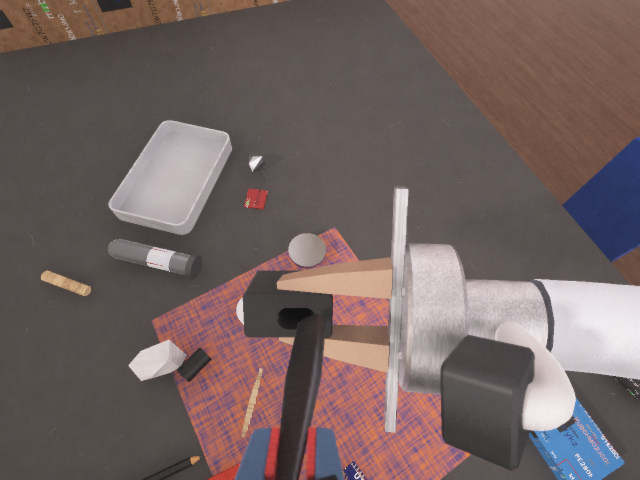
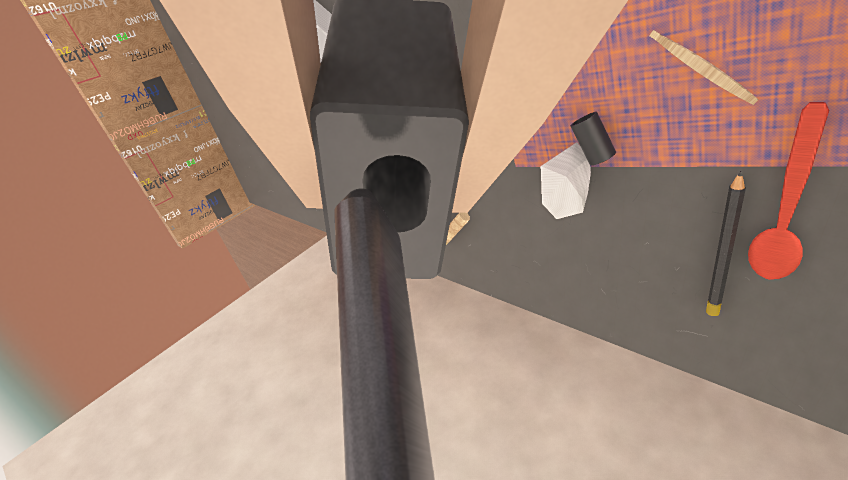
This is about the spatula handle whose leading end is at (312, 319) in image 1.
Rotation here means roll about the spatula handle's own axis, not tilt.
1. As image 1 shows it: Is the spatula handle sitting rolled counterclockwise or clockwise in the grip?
counterclockwise

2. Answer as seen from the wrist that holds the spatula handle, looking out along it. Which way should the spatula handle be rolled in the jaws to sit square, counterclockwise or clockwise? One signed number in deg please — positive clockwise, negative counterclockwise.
23

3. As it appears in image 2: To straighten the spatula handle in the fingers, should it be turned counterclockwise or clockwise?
clockwise

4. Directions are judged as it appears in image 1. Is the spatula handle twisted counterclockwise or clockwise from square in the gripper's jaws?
counterclockwise
